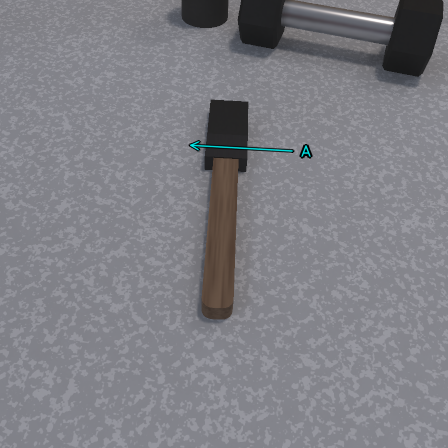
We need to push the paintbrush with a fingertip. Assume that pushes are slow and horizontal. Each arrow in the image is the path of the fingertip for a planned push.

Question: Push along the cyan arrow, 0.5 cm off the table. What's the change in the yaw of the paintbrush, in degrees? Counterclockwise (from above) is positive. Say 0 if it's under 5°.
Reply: 27

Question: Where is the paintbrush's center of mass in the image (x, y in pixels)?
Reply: [224, 178]
